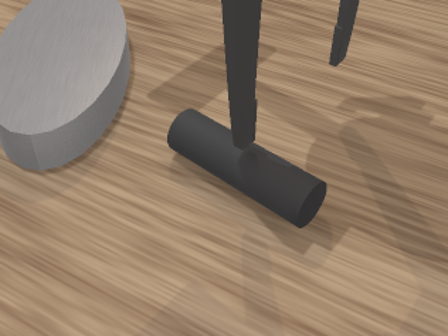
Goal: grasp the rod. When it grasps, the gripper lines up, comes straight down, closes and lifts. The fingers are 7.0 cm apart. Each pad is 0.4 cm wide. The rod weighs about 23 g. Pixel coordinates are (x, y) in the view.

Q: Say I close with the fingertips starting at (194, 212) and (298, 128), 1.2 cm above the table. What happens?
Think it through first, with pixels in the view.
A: Way in: clear.
The fingers overlap it by 1.0 cm from their tips.
Width at the pads: 2.0 cm
Once gripped, the pads press on it about 5° from head-on.
Weight: about 23 g
Center of mass: (243, 164), 0.4 cm horizontally from the middle of where it's gripped
The pads can hold that.
Answer: It's held firmly, and lifts cleanly.
